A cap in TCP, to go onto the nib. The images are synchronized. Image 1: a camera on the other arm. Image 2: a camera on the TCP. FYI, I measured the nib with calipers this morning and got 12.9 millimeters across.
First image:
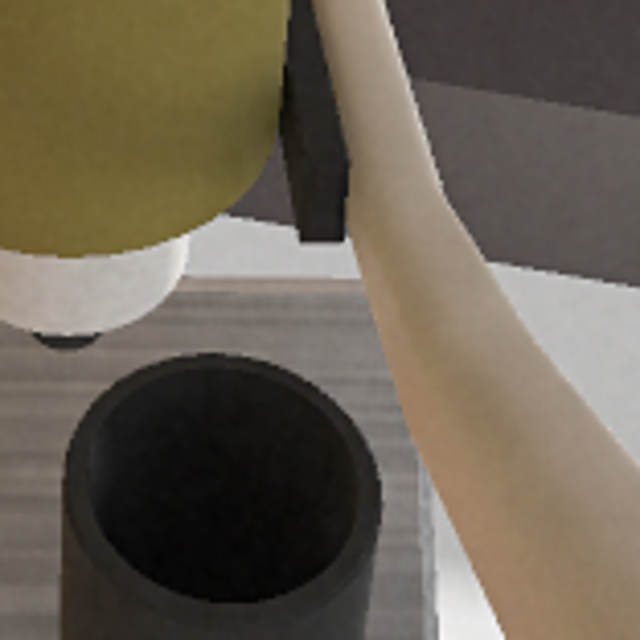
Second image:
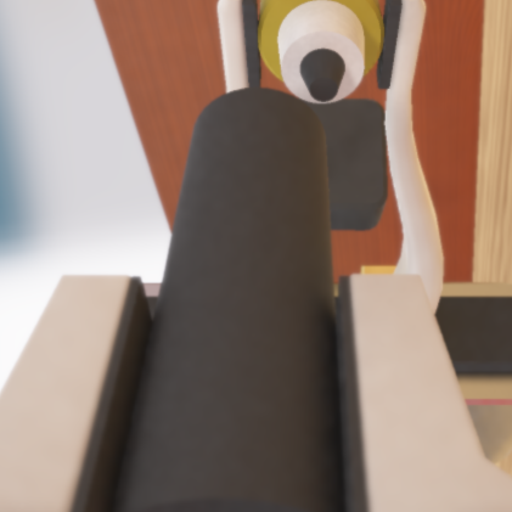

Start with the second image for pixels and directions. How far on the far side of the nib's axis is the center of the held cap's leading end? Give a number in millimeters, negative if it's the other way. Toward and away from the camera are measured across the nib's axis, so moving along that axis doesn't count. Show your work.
Leading end at [259, 142], nib at [323, 89]
Gap along the axis ≈ 9.6 mm
Pushed straight on, it lands at [262, 99]
Its miss has a component of 10.1 px to the far side
Scale that way ≈ 6.3 px/mm
Offset = 10.1 / 6.3 = 1.6 mm
=> 1.6
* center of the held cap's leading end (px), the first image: [222, 477]
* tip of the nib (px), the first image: [66, 319]
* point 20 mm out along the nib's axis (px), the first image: [61, 579]
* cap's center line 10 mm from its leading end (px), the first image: [212, 602]
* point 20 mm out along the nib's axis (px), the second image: [329, 189]
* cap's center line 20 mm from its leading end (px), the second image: [250, 264]
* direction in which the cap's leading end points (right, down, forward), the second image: [0.00, -0.65, 0.76]
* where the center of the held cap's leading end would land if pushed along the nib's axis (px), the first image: [233, 345]

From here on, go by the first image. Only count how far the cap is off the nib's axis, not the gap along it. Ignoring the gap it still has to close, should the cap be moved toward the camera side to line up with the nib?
No

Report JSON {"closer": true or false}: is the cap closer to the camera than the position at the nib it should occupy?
{"closer": true}
